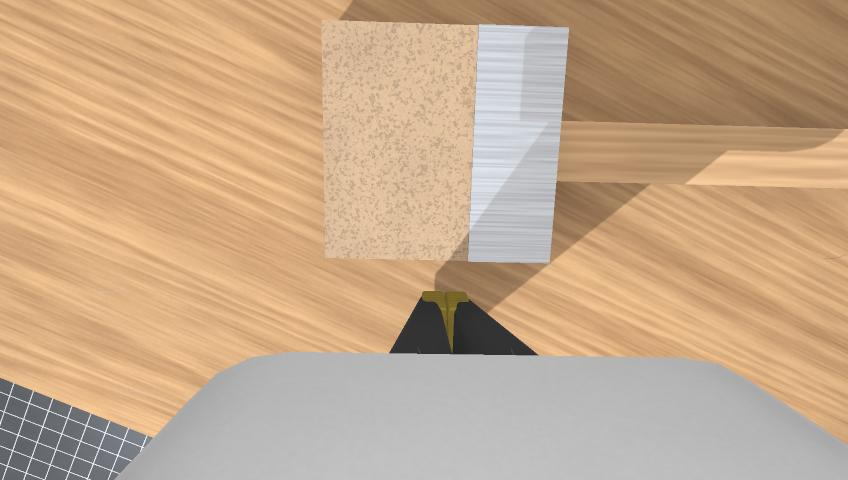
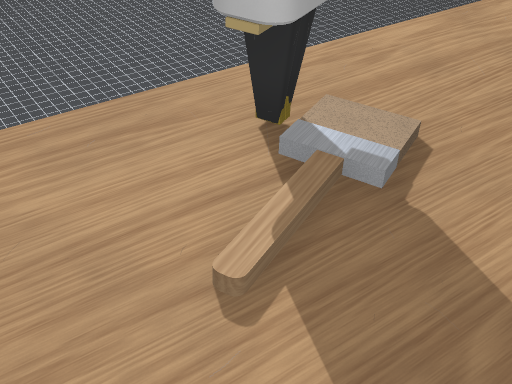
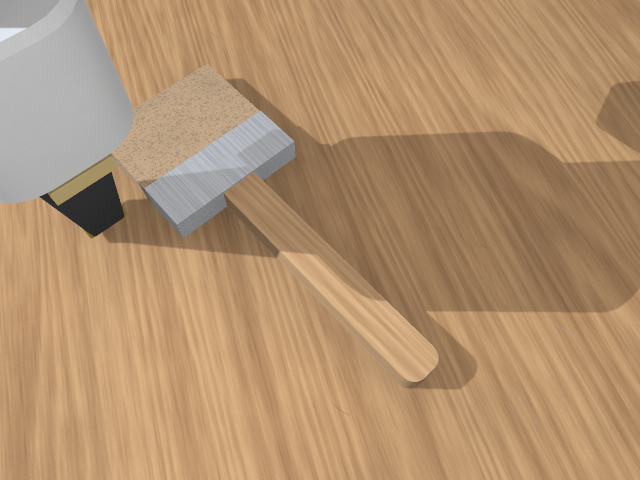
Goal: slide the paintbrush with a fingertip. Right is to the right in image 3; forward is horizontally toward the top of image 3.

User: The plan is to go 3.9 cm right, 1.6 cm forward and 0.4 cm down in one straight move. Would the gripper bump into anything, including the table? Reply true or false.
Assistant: true
